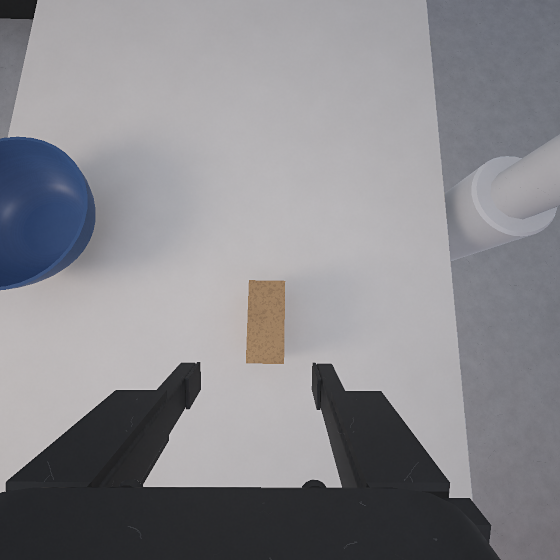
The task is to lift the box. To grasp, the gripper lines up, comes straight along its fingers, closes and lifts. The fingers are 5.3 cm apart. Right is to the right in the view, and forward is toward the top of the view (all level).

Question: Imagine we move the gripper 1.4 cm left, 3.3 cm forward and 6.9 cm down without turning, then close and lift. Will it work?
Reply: No
